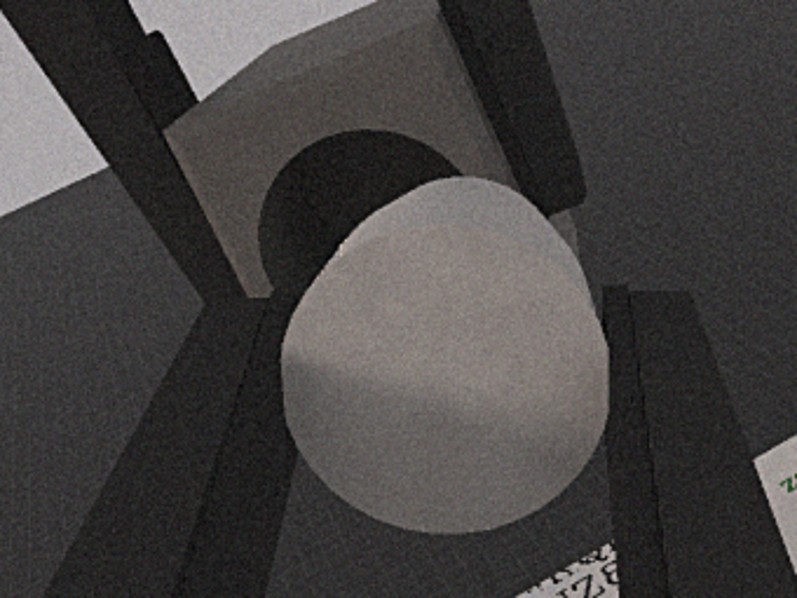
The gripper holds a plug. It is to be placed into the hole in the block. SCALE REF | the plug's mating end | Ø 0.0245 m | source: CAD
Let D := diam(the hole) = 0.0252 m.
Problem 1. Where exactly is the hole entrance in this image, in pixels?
(372, 241)

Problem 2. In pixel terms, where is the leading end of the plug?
(464, 272)

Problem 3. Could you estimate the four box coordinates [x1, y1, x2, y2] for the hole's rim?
[258, 129, 486, 347]

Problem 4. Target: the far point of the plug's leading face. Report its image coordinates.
(439, 360)

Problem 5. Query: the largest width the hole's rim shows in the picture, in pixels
230

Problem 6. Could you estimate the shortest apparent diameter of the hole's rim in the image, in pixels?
215

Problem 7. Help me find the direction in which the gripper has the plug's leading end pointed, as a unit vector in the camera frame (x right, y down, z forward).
[-0.01, -0.29, 0.96]

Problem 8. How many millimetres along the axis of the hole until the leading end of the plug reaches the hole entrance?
11.8 mm

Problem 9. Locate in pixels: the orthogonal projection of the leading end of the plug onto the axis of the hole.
(359, 276)

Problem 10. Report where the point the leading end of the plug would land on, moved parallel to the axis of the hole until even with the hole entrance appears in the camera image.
(469, 238)

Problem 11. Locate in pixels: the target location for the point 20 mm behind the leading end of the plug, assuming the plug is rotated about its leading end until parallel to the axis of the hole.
(453, 346)

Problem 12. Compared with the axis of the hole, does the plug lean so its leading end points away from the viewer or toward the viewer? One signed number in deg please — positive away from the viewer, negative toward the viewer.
1.9

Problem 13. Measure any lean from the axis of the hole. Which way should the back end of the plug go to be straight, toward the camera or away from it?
Away from the camera, by 1.9°.

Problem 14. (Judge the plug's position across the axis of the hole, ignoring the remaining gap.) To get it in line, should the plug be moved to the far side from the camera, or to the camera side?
To the far side from the camera, 3.4 mm.
